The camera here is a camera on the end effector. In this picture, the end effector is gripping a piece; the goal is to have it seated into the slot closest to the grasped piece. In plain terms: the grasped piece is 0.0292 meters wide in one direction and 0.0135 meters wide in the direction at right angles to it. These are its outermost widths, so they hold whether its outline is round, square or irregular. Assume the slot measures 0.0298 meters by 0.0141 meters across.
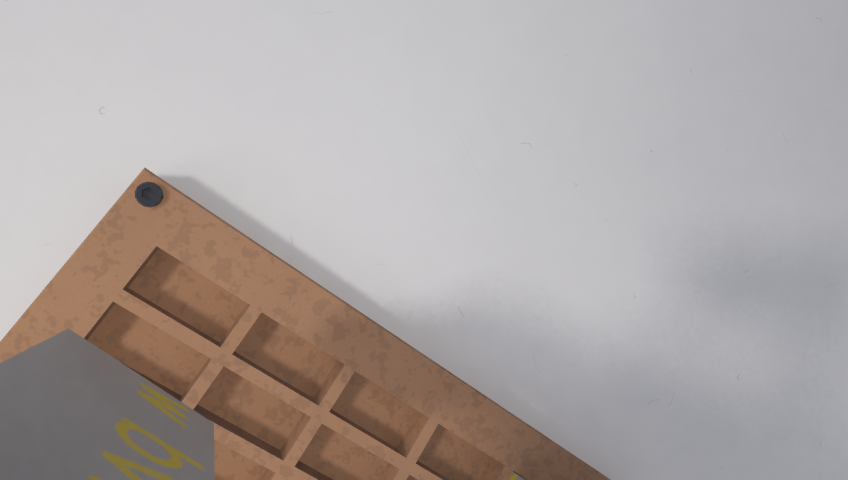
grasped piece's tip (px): [116, 410]
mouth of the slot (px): [146, 353]
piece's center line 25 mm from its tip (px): [83, 463]
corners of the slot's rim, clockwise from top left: [112, 301], [211, 359], [179, 403], [76, 347]
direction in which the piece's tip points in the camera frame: [-0.37, 0.03, 0.93]
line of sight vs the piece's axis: 16.2 degrees
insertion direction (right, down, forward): [-0.36, 0.04, 0.93]
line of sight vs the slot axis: 10.2 degrees

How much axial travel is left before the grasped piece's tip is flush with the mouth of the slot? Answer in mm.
Hard to tell from nearly end-on: about 44 to 61 mm. A side view would settle it.
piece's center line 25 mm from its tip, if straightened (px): [82, 460]
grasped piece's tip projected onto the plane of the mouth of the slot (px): [152, 356]

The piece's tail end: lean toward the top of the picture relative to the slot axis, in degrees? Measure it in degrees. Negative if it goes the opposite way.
-1.0

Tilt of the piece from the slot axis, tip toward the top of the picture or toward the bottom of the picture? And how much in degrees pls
up, 1.0 degrees

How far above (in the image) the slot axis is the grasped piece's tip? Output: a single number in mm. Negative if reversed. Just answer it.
-1.0

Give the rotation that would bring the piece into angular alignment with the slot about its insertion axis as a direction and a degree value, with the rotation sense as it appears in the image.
anticlockwise 4.3 deg
